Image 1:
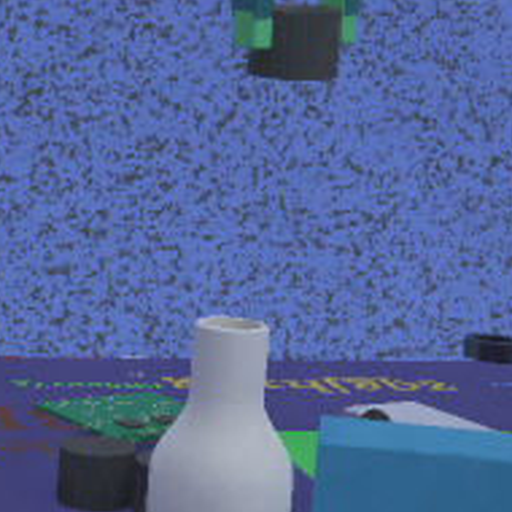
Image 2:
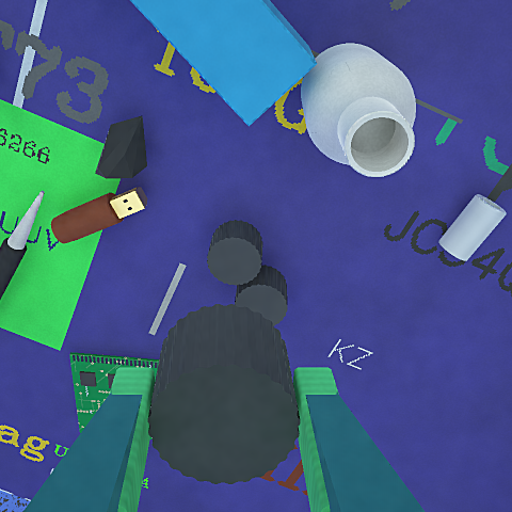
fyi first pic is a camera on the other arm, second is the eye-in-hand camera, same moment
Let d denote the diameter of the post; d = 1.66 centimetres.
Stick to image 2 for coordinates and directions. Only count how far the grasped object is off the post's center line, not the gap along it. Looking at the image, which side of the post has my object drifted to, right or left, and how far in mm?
Left, 36.3 mm
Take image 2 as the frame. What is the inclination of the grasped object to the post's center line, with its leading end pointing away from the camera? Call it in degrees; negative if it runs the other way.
3
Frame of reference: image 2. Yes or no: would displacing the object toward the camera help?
Yes
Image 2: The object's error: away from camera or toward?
Away from the camera.
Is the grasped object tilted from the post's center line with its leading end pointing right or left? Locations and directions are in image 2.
Left
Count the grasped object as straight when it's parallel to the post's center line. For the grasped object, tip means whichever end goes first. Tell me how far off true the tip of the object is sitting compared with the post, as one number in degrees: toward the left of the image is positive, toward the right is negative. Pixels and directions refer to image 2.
6°
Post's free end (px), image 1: (231,323)
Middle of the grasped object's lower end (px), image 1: (292,74)
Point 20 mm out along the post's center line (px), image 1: (238,234)
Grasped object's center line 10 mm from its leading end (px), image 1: (295,32)
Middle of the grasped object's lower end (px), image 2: (223,359)
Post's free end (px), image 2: (379,145)
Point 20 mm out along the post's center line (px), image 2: (396,173)
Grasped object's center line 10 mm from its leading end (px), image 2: (223,399)
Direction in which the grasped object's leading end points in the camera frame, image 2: [0.00, -0.37, 0.93]
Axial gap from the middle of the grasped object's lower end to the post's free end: 54.6 mm
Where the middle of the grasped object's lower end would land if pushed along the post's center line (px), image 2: (243,222)
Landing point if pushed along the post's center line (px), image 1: (275,299)
